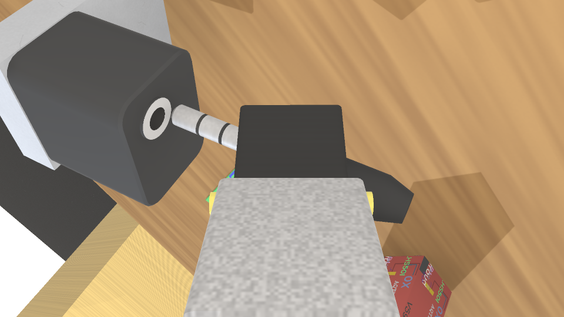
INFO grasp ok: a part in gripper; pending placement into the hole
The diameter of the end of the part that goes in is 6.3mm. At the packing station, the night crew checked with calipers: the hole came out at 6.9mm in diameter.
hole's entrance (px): (157, 118)
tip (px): (175, 113)
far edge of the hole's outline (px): (163, 121)
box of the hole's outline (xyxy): [149, 107, 164, 130]
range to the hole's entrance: 14.7 cm
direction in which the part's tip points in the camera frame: [-0.89, -0.36, 0.29]
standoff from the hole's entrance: 1.2 mm
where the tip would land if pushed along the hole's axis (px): (172, 112)
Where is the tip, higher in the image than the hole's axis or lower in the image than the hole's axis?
higher
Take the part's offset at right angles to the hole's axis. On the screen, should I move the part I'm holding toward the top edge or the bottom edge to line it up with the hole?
bottom
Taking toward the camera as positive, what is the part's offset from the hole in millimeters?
-6.2 mm
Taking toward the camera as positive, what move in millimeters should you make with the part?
6.2 mm
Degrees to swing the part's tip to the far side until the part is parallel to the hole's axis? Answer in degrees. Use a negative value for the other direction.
0.0
